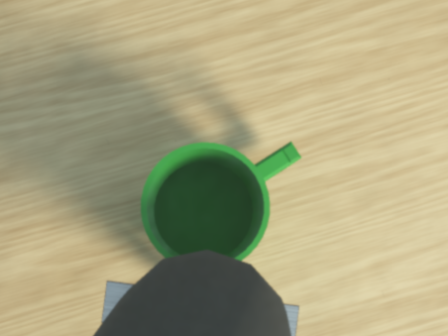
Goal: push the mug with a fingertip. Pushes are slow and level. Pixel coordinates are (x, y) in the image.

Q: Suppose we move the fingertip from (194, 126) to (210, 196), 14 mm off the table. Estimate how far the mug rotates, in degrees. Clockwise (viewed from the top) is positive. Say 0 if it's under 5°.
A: 0
